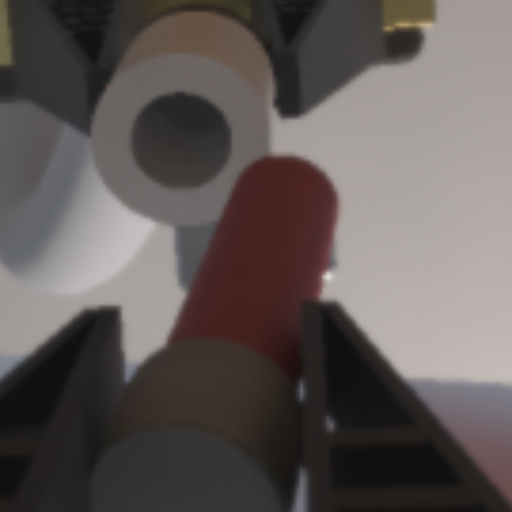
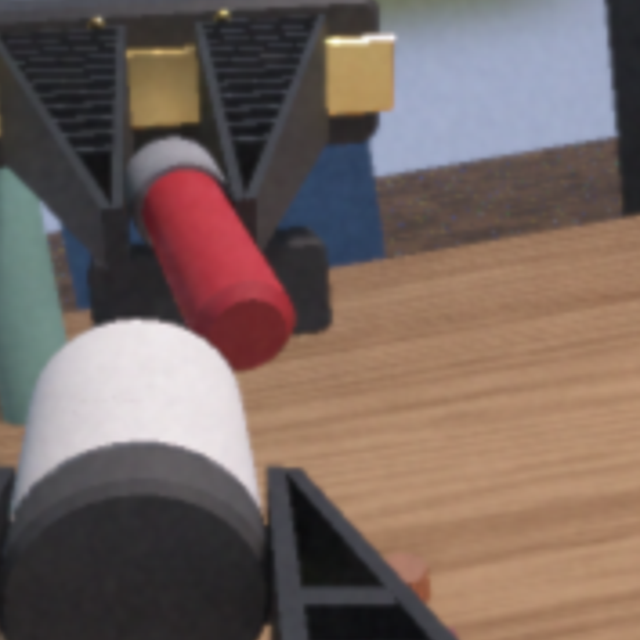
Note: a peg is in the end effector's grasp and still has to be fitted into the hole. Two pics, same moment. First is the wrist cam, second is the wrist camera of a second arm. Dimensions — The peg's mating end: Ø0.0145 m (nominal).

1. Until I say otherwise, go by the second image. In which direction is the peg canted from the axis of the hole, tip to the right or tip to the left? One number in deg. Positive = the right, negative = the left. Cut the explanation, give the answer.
9
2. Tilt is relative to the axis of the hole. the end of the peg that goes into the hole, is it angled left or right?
right
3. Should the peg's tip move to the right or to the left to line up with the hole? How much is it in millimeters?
15.5 mm left
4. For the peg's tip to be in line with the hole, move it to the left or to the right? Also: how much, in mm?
15.5 mm left
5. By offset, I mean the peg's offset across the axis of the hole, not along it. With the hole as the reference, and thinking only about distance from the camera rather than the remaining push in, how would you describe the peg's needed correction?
Further from the camera
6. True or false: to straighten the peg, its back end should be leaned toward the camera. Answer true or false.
false
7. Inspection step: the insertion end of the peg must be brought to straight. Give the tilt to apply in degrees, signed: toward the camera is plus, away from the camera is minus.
5°
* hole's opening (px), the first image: [181, 141]
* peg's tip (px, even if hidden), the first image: [287, 197]
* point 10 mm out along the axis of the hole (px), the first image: [173, 168]
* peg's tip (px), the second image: [247, 334]
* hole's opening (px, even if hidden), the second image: [136, 415]
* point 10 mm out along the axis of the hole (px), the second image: [136, 374]
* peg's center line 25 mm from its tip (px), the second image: [205, 252]
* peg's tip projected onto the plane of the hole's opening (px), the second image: [258, 377]
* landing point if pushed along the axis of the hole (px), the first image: [288, 164]
